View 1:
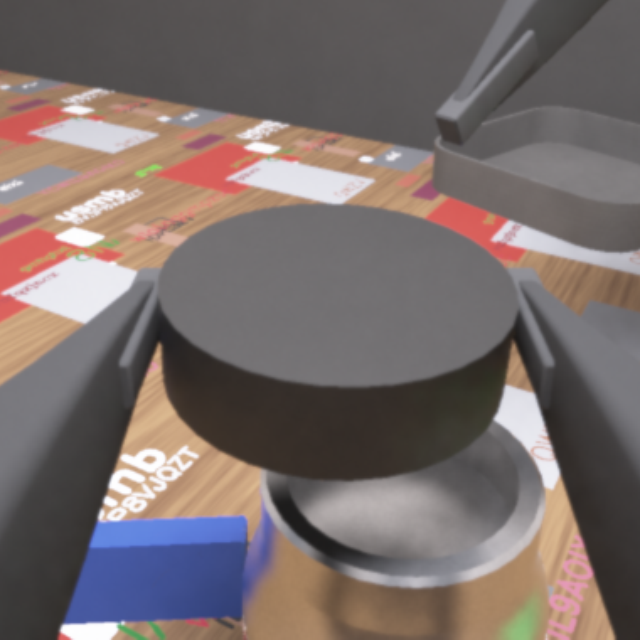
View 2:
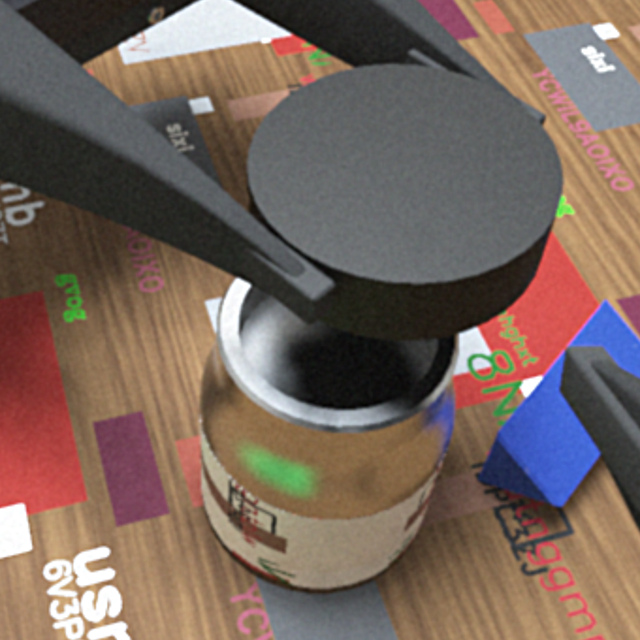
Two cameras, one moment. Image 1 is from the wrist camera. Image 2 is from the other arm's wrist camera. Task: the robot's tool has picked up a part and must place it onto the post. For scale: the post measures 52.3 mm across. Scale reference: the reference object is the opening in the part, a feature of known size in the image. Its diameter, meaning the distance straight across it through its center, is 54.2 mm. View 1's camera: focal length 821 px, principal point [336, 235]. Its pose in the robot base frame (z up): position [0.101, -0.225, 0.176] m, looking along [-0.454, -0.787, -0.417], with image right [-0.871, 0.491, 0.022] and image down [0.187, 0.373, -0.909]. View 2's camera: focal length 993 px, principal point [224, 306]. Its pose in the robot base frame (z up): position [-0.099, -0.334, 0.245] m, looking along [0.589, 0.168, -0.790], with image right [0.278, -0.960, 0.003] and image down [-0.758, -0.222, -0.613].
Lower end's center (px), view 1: [334, 361]
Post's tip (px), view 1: [401, 469]
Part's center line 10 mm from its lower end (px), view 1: [336, 313]
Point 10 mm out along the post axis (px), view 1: [404, 425]
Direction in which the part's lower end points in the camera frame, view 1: [-0.05, 0.89, 0.45]
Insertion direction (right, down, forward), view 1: [-0.02, 0.91, 0.42]
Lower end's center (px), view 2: [394, 224]
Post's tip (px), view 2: [337, 325]
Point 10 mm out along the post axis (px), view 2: [342, 296]
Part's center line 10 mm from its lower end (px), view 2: [399, 189]
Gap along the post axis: 2.26 cm
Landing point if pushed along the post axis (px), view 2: [380, 294]
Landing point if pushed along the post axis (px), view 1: [331, 464]
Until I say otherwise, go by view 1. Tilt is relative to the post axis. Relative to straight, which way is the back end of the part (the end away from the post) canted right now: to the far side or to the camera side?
Camera side
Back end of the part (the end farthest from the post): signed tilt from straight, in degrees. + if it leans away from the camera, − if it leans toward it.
-2.0°
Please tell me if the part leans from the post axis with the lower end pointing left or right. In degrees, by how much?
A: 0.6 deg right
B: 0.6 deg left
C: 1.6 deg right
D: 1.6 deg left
D
